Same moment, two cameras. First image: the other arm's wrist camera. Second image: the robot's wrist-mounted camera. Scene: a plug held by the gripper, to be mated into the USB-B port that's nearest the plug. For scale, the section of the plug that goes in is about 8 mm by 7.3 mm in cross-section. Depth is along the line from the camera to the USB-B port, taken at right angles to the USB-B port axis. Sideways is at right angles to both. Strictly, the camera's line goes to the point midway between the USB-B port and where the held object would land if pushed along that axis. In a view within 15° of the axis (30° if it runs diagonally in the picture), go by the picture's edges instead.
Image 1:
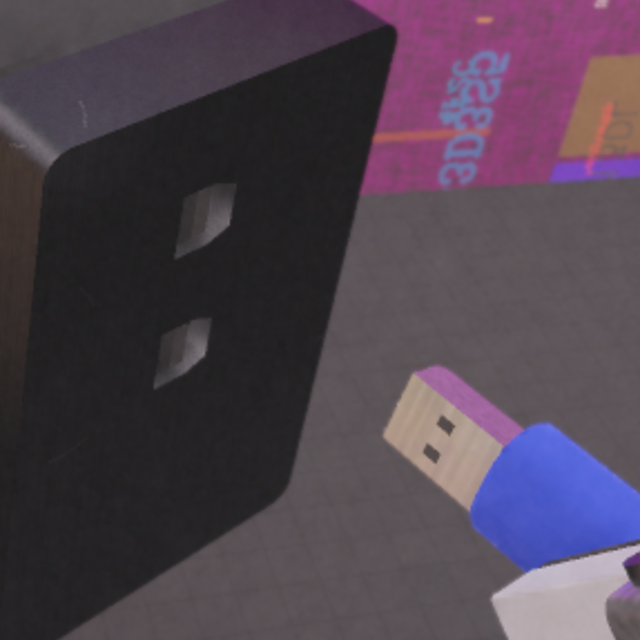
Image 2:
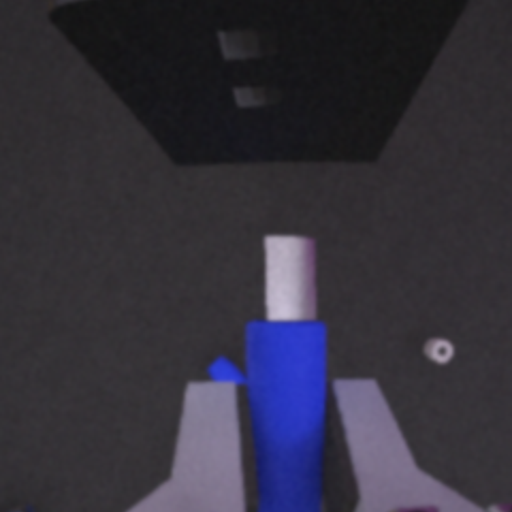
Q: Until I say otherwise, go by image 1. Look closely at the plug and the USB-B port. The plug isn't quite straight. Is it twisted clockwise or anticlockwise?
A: clockwise
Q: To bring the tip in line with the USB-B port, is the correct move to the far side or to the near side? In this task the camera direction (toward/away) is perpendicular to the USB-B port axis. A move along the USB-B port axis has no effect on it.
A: Near side
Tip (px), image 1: (416, 396)
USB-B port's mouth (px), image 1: (206, 216)
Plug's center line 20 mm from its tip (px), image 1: (574, 527)
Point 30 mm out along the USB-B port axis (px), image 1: (406, 380)
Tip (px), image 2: (283, 239)
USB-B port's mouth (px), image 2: (249, 44)
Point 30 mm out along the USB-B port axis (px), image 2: (256, 238)
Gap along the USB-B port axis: 29 mm
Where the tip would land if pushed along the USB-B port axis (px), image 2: (276, 57)
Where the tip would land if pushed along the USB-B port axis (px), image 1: (224, 238)
